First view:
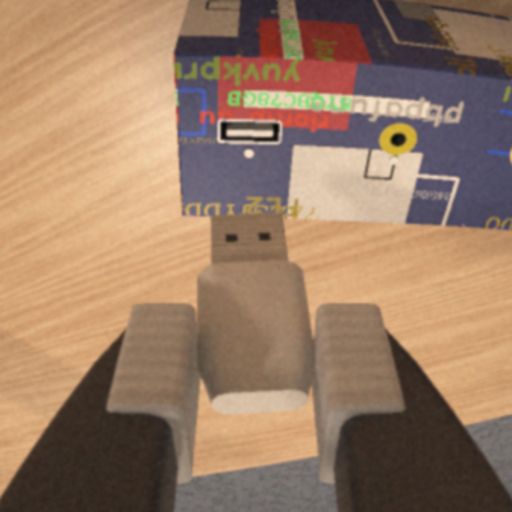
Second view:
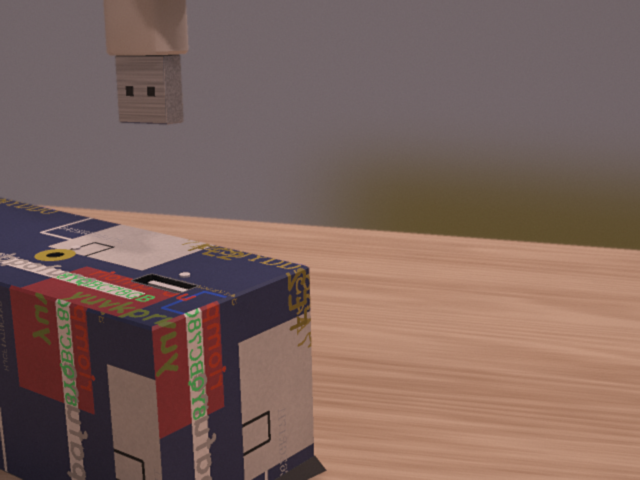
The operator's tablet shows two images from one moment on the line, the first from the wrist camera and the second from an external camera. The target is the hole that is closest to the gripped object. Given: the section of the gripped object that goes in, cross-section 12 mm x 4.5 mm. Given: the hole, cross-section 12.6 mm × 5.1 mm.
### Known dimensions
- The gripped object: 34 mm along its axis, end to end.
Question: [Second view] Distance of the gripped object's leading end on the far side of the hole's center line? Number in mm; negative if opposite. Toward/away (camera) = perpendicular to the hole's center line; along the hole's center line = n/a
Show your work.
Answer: The second view: tip at [151, 122], hole at [164, 283]
The first view: tip at [246, 222], hole at [249, 131]
Let g be the gap along the axis, d the offset away from the second view's camera, and s the offset to the right in the second view
s ≈ -0.6 mm
In the second view it looks 28.8 mm out along the axis: 0.95 g + 0.31 d = 28.8
In the first view it looks -0.3 mm across the axis (right is positive): 0.72 d - 0.69 s = -0.3
Solving: g = 30.6 mm, d = -1.0 mm
So: -1.0
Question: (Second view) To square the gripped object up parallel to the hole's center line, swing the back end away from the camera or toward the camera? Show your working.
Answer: Tip at [151, 122]
20 mm back along its center line: [144, 8]
If it were straight, that would be at [143, 8]
The difference has a component of 0.9 px away from the camera
At about 0.46 px/mm, that's 0.9 / 0.46 = 2.0 mm
Its back end leans asin(2.0 / 20) = 6° that way, so its tip points toward the camera
So: toward
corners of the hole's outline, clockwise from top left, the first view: [219, 120], [280, 122], [279, 142], [219, 141]
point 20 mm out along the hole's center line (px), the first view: [248, 189]
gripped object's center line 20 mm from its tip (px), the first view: [253, 318]
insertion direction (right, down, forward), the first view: [0.00, -0.75, 0.66]
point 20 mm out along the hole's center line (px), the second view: [157, 179]
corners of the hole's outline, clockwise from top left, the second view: [131, 280], [151, 274], [198, 286], [178, 293]
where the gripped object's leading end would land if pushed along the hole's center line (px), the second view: [161, 285]
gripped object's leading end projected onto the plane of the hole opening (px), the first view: [248, 127]
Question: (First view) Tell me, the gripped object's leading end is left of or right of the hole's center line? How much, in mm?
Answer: left, 0.3 mm
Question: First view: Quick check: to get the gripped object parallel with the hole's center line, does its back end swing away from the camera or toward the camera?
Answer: toward
